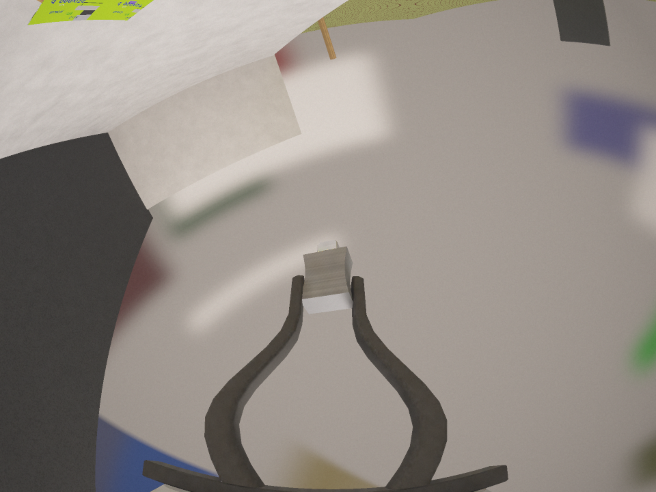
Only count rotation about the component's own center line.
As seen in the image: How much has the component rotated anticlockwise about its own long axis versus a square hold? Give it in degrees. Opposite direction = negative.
17
